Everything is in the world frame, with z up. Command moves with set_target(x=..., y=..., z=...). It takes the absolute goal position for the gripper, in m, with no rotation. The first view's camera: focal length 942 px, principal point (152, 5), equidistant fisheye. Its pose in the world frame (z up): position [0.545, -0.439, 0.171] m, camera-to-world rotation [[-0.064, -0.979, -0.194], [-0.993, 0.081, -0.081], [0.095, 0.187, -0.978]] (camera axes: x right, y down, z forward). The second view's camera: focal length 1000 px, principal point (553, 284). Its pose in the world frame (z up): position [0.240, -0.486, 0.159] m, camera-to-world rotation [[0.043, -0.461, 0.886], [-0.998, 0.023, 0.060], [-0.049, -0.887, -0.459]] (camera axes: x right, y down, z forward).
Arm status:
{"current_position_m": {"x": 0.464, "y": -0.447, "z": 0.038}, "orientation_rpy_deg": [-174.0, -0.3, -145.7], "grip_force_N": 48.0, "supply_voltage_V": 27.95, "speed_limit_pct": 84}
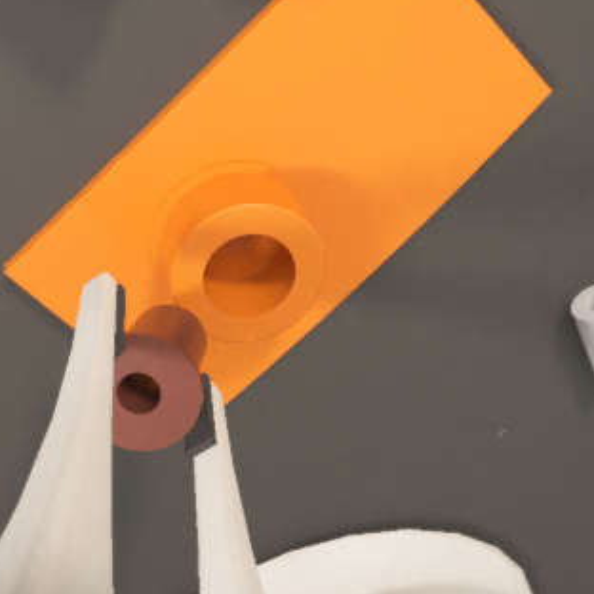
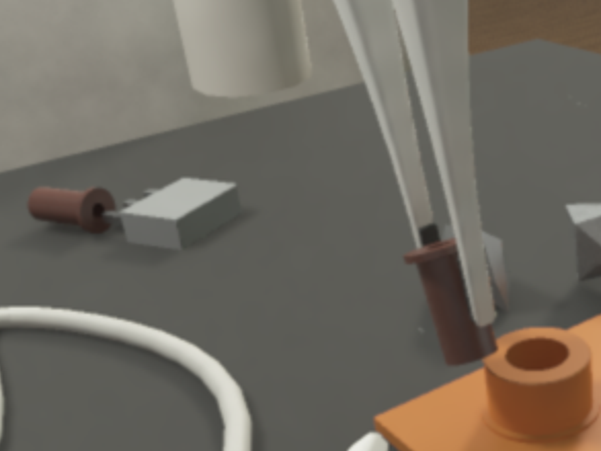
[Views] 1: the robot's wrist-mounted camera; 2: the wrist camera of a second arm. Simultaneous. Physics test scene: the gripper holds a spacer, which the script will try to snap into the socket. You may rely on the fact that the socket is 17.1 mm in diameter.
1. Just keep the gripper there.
set_target(x=0.464, y=-0.447, z=0.038)
